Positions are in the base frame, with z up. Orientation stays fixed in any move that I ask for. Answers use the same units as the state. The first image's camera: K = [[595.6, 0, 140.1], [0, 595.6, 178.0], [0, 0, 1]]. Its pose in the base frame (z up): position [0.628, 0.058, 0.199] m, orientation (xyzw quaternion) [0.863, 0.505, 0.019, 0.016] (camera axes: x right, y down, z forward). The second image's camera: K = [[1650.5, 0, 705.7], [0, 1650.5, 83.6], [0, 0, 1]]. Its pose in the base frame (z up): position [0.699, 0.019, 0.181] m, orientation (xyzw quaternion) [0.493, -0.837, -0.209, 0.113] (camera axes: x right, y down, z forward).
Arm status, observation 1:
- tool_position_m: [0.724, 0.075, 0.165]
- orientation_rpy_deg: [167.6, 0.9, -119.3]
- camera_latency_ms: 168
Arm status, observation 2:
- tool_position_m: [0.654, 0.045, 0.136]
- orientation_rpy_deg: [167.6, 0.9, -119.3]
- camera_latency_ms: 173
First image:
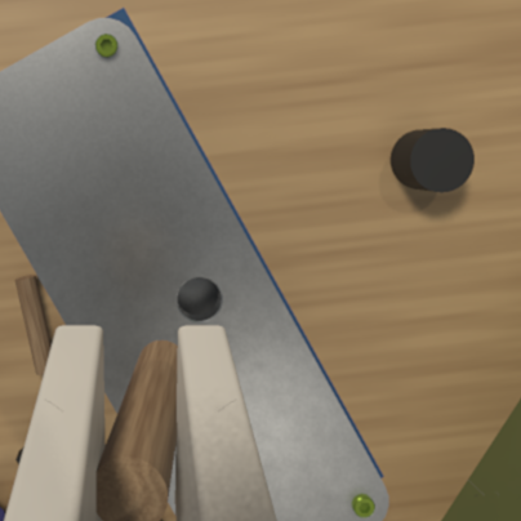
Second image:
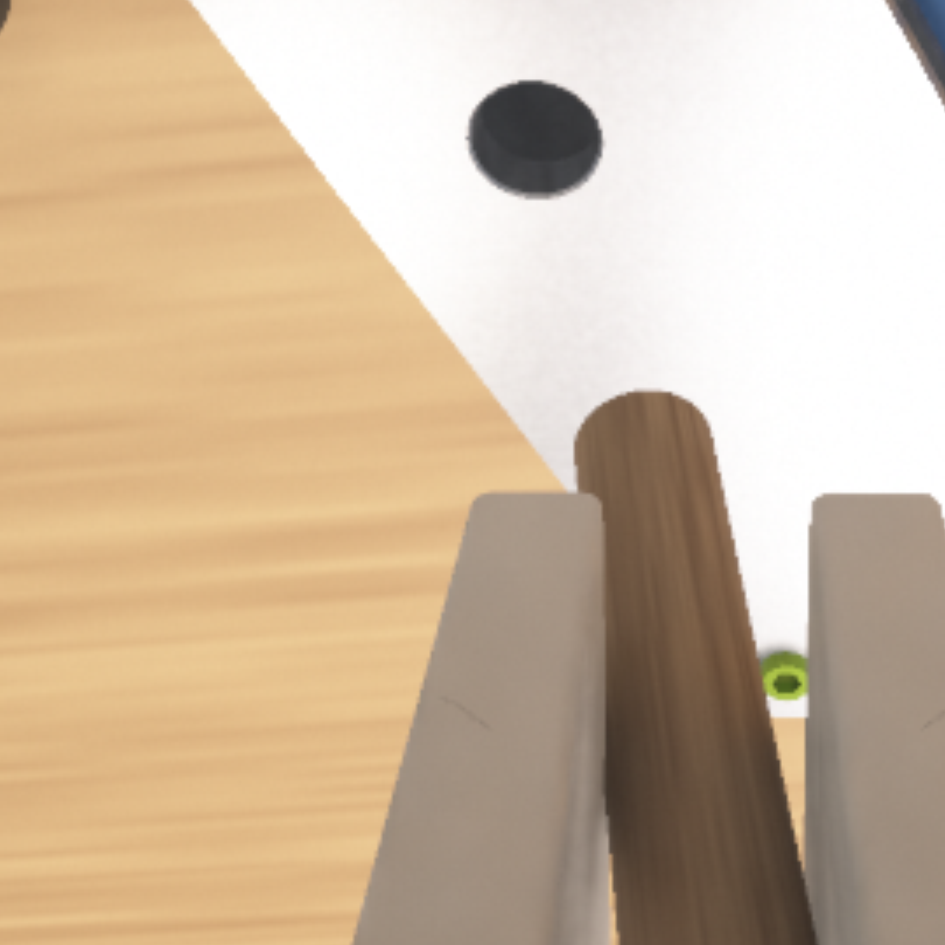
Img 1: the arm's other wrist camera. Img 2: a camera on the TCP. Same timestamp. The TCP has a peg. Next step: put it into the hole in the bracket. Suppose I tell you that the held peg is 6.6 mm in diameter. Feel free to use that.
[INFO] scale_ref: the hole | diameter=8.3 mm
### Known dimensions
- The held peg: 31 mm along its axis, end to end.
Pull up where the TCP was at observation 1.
[0.724, 0.075, 0.165]
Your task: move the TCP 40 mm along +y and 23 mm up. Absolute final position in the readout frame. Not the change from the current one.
[0.654, 0.085, 0.159]
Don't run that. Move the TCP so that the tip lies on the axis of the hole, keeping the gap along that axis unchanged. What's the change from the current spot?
[0.003, 0.008, 0.000]
